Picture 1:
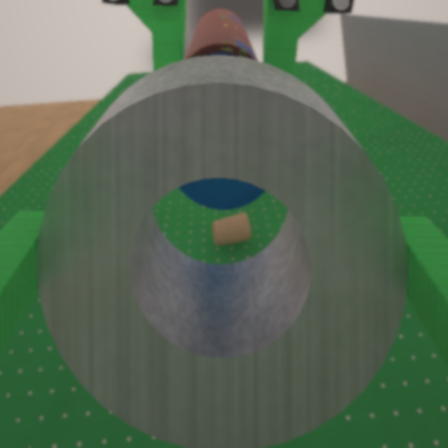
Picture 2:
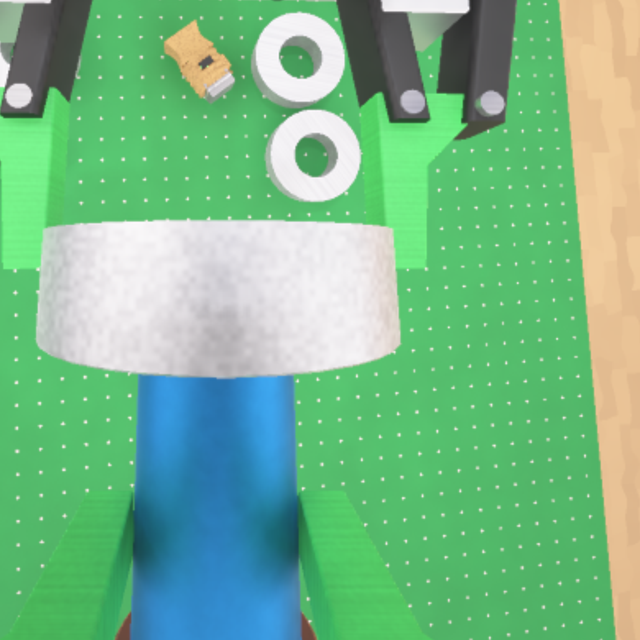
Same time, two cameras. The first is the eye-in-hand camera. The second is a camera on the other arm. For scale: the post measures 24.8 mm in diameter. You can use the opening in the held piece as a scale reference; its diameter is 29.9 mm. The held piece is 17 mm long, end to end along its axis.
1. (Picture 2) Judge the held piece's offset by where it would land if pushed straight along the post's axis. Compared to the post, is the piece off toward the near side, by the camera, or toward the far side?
Toward the far side, 7.7 mm.
